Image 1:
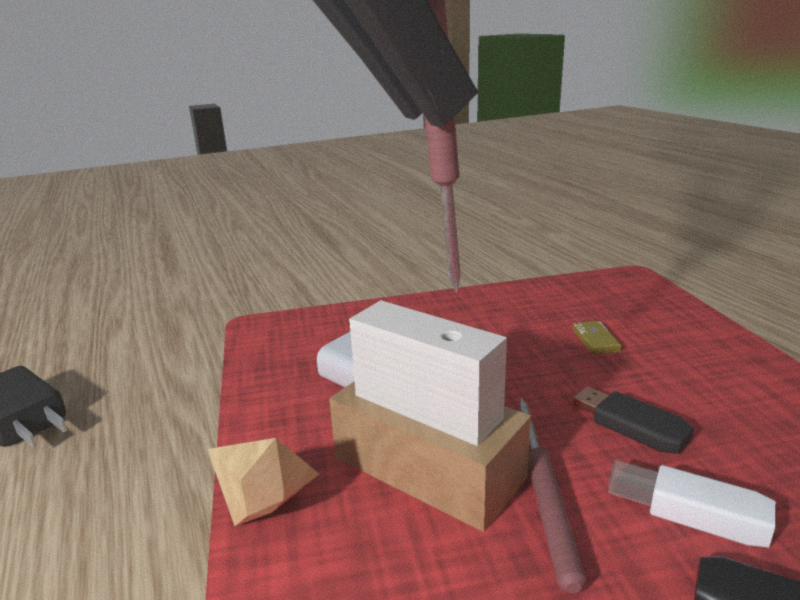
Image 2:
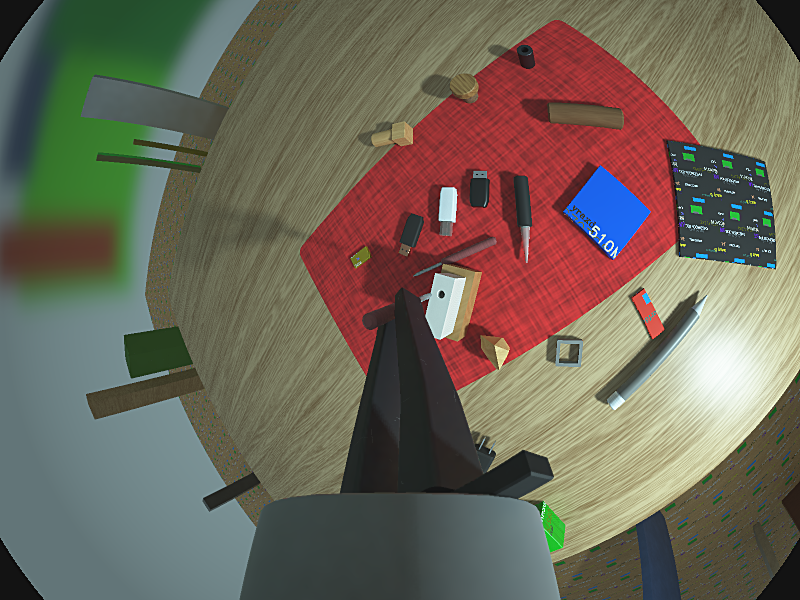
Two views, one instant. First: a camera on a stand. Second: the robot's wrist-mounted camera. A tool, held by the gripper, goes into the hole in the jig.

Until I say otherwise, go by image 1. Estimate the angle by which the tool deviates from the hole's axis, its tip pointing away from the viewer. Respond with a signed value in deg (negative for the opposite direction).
+3
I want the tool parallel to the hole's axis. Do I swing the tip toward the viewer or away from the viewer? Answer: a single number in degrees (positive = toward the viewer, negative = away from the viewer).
+3
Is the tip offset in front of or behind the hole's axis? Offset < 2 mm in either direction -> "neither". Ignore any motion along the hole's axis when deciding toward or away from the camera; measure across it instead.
neither
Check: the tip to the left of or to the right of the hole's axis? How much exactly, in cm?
Right, 0.2 cm
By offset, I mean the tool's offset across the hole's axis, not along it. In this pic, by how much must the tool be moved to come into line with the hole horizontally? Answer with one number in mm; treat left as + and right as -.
+2 mm
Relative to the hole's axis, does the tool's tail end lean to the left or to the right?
Left
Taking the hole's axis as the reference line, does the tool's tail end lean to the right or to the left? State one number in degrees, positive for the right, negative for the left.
-5
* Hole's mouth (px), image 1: (451, 335)
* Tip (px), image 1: (456, 292)
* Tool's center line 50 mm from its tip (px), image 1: (442, 142)
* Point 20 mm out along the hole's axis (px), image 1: (451, 282)
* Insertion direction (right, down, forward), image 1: [0.04, 0.90, 0.43]
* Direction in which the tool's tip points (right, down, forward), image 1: [0.13, 0.88, 0.46]
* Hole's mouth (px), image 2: (440, 294)
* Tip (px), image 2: (431, 294)
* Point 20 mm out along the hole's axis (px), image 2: (431, 296)
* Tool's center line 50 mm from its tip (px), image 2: (407, 305)
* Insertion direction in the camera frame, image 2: [0.48, -0.09, 0.87]
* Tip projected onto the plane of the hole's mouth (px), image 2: (439, 292)
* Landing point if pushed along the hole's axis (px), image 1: (456, 334)
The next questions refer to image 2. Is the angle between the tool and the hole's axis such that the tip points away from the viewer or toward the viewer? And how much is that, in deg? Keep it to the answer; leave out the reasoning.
Away, 3°
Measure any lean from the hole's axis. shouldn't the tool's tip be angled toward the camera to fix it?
yes
